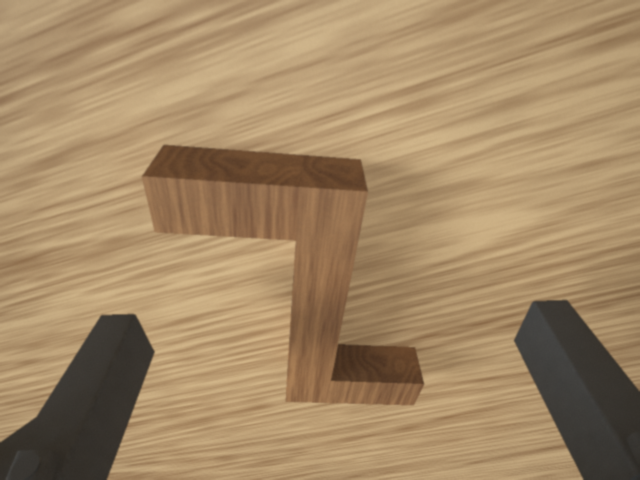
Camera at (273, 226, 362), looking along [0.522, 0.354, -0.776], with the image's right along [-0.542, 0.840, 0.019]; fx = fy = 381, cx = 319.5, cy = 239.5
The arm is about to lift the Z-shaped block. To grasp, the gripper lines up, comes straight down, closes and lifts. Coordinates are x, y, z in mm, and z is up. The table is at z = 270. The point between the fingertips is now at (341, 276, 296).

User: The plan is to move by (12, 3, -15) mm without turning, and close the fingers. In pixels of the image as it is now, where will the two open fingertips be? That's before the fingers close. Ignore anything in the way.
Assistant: (158, 318) and (476, 308)

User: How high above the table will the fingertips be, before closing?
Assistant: 11 mm

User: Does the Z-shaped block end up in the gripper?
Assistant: Yes
